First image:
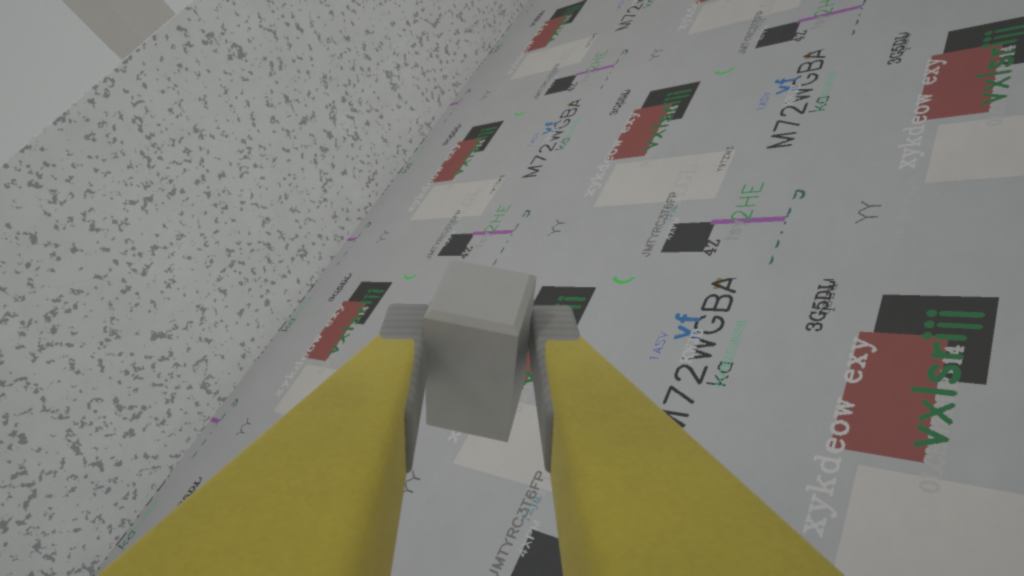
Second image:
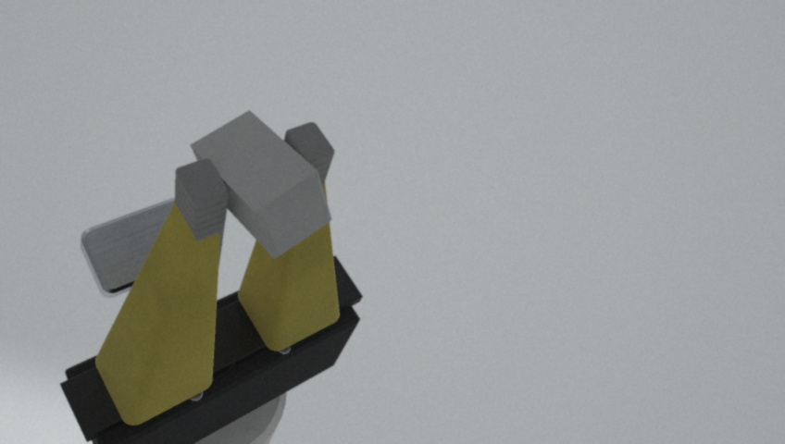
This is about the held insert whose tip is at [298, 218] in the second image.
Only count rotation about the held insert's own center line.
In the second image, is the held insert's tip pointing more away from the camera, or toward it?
toward
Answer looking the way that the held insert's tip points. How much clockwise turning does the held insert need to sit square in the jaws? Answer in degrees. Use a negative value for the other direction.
-13.8
